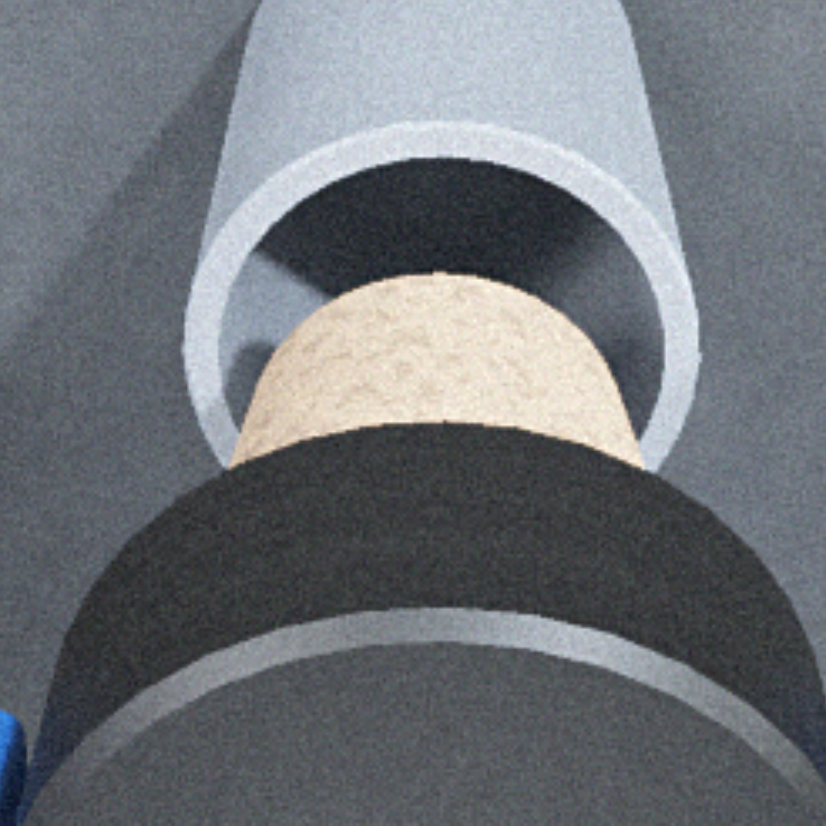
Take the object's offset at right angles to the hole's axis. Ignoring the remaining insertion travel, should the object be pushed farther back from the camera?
No.
